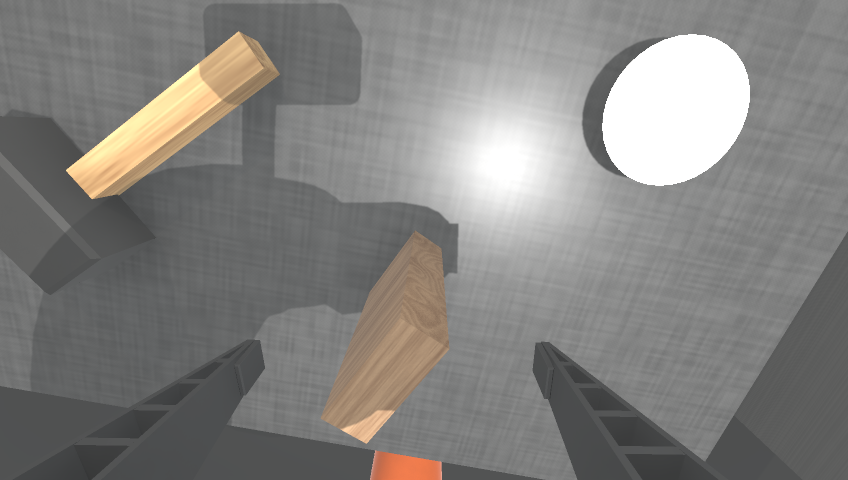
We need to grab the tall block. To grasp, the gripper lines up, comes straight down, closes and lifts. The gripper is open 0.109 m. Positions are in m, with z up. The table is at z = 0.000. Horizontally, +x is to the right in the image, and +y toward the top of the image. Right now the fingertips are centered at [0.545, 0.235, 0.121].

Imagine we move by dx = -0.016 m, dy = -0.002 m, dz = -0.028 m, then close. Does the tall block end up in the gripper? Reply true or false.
true
